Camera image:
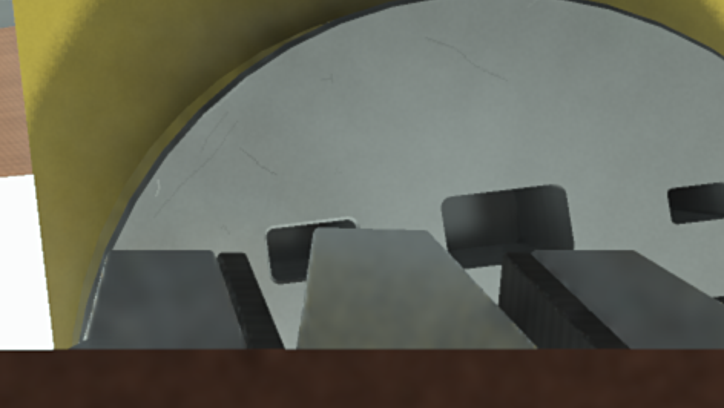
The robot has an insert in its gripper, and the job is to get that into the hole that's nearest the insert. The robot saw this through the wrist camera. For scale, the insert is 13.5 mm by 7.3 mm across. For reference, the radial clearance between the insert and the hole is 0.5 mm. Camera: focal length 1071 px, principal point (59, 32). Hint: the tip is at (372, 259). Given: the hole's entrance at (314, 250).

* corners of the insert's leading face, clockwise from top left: (317, 231), (426, 234), (427, 288), (318, 284)
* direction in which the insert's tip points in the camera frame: [0.24, 0.08, 0.97]
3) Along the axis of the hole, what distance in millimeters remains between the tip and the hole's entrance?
Unclear from nearly end-on: probably 41 to 60 mm. A look from the side would help.
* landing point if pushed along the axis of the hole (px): (292, 224)
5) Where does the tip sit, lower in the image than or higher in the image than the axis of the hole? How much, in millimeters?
higher, 4 mm
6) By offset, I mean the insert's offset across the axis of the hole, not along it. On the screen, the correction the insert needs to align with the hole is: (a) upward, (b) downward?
(b) downward
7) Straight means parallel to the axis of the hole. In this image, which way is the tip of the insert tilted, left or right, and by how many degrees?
Right, 14.1 degrees
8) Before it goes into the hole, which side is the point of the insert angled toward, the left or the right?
It's angled toward the right.
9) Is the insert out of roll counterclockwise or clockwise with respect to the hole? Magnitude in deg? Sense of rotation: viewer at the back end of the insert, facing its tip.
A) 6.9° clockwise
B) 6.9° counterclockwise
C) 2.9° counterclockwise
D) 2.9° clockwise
A
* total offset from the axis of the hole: 5 mm
